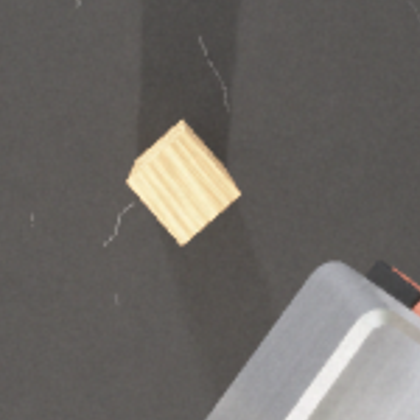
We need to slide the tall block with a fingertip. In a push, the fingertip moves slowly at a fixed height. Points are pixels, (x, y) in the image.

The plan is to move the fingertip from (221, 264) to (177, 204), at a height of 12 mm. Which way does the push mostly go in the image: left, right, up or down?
up

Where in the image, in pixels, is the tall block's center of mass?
(182, 174)

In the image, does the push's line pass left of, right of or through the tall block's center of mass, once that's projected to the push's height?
Left of it

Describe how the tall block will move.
It slides, and turns clockwise by about 25° (seen from above).
